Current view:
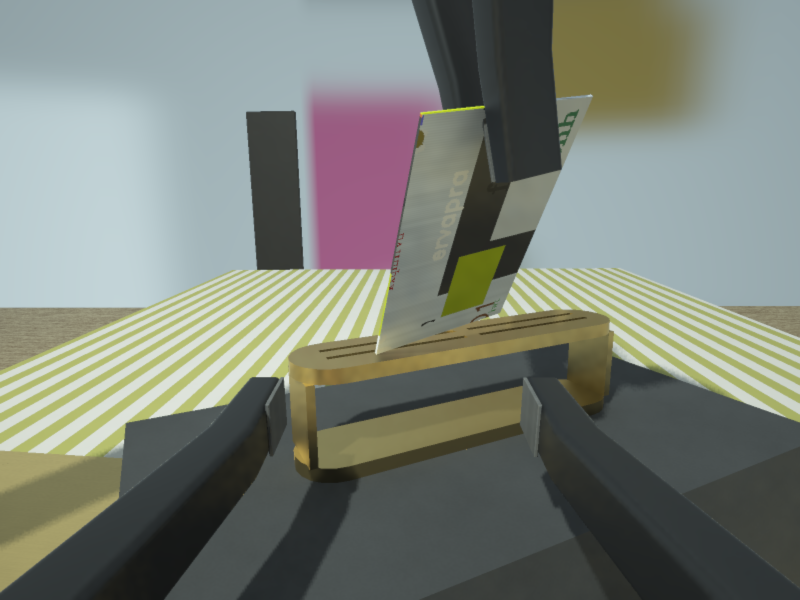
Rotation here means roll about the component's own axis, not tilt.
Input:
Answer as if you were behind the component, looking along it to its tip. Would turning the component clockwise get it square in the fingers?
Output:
yes

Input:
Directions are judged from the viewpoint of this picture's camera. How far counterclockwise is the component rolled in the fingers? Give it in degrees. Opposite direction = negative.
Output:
+14

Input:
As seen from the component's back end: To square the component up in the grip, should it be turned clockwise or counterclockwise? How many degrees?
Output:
clockwise, 14 degrees

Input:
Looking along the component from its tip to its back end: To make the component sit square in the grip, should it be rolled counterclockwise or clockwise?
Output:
counterclockwise
